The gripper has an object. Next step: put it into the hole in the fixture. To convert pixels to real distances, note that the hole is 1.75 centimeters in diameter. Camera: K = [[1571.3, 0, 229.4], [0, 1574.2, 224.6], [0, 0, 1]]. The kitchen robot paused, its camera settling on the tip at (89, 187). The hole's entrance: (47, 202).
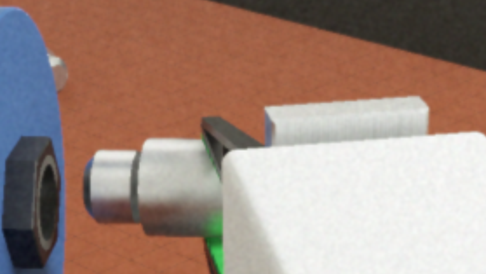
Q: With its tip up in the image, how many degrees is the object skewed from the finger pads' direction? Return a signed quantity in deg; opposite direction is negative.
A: -3
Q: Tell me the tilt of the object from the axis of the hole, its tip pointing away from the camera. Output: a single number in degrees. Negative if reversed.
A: 4
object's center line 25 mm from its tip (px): (196, 188)
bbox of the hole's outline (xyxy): [39, 164, 56, 241]
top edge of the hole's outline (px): (48, 164)
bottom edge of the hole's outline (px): (46, 241)
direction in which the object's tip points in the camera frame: [-0.98, -0.01, 0.17]
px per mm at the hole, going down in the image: 4.4
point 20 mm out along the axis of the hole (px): (135, 205)
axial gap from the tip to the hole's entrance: 8.8 mm
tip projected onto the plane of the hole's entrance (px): (51, 186)
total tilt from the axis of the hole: 4°
